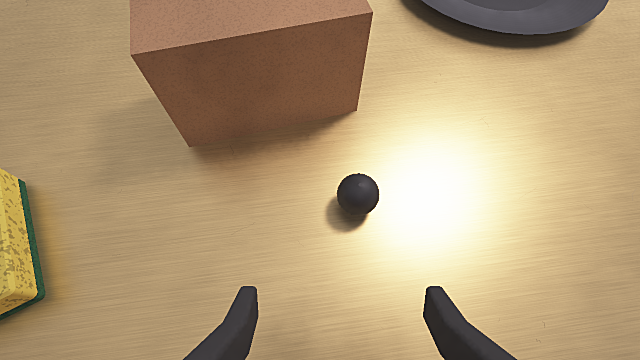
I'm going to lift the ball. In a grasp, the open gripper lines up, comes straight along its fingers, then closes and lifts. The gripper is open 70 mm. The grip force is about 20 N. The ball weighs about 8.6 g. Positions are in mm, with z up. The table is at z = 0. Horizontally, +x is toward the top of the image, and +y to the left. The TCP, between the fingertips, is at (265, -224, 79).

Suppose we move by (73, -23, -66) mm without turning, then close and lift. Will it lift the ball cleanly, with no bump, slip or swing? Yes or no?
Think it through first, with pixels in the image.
Open fingertips: (314, 205) and (413, 205)
Their height above the table: 13 mm
Way in: clear.
The fingers overlap it by 11 mm from their tips.
Width at the pads: 28 mm
Once gripped, the pads press on it about 15° from head-on.
Weight: about 8.6 g
Center of mass: (358, 194)
The pads can hold that.
Answer: Yes

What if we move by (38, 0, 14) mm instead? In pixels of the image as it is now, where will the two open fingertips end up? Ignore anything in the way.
(260, 206) and (421, 206)

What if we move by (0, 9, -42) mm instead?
(254, 312) and (385, 312)

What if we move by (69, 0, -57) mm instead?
(280, 203) and (384, 204)

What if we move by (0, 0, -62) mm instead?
(274, 315) and (393, 315)

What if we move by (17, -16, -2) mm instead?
(296, 264) and (452, 264)

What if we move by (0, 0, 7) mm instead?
(254, 300) and (429, 300)

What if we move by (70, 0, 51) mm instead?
(252, 89) and (436, 90)
